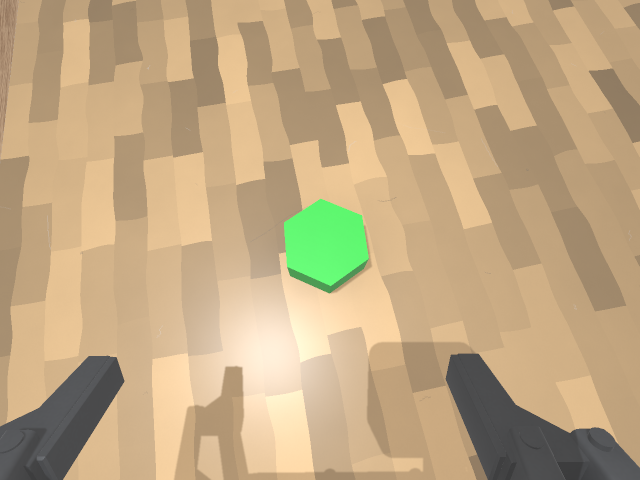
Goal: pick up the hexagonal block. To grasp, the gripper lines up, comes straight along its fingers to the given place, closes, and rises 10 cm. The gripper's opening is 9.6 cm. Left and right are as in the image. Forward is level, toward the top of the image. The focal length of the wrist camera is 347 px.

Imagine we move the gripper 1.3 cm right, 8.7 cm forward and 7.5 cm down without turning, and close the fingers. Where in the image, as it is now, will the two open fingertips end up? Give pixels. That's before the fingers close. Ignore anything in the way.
[241, 207] and [405, 206]

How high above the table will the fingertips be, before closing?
3.8 cm

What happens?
The fingers miss it, and close on air.
